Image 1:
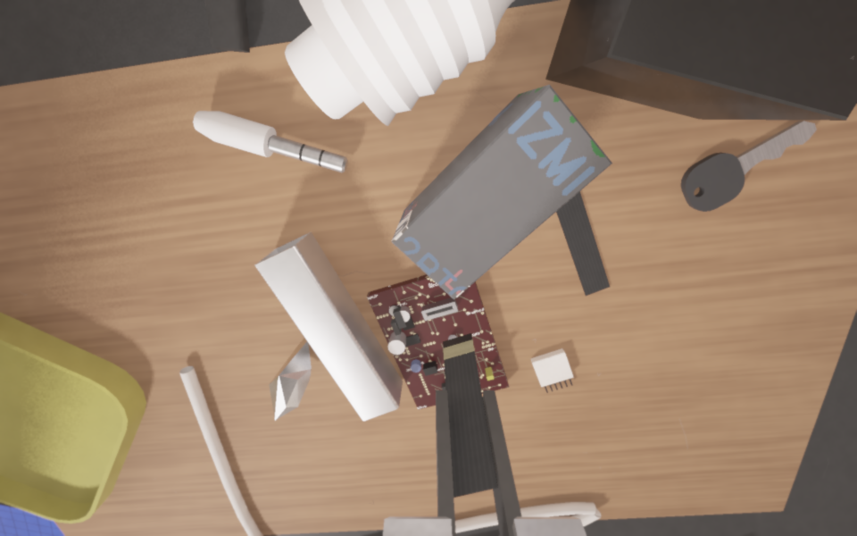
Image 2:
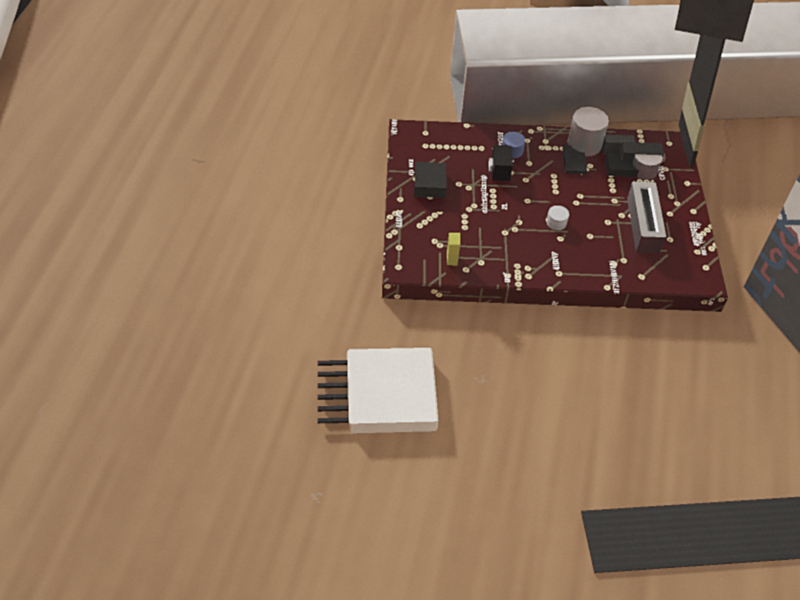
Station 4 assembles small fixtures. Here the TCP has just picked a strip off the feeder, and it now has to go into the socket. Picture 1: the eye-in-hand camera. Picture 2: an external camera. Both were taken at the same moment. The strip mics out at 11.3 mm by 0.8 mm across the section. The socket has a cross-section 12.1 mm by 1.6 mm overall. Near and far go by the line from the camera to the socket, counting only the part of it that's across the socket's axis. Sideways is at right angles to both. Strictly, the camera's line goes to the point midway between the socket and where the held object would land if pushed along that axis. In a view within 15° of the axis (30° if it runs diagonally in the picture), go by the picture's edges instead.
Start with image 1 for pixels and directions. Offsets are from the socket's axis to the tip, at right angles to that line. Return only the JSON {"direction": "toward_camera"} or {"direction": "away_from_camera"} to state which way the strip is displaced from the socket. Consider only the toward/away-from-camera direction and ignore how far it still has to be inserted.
{"direction": "toward_camera"}

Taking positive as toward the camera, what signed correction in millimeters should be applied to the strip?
-2.1 mm

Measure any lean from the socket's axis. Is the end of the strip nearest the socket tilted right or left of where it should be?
left

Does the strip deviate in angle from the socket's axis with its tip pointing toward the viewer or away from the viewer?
Toward

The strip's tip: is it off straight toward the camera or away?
Toward, by 4.7°.

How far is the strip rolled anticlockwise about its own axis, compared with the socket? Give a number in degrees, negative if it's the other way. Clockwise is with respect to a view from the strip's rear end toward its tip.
1.5

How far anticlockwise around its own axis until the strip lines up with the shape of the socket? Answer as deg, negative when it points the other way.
-1.5

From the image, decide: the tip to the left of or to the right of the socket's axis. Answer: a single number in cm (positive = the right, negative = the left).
0.68

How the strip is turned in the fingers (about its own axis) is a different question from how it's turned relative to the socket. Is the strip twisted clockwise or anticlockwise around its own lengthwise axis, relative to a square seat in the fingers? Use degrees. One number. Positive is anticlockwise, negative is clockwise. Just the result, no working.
20.7
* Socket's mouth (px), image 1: (439, 311)
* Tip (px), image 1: (457, 338)
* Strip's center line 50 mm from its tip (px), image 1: (471, 461)
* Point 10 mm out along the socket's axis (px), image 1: (439, 323)
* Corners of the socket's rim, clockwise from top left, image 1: (426, 313), (452, 306), (453, 309), (427, 316)
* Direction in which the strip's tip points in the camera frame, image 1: [0.00, -0.46, 0.89]
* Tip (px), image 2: (686, 145)
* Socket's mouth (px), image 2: (648, 208)
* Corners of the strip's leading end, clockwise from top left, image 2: (678, 124), (682, 124), (694, 167), (689, 167)
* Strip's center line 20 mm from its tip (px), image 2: (707, 57)
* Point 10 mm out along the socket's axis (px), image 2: (660, 174)
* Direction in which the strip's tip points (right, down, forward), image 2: [0.05, 0.61, 0.79]
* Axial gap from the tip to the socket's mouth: 2.44 cm
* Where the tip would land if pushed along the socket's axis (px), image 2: (654, 234)
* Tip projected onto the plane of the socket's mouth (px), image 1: (455, 306)

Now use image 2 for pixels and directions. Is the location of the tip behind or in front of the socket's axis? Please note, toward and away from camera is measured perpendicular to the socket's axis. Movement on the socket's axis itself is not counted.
In front

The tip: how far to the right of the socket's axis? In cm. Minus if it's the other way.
0.27

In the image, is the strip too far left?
No
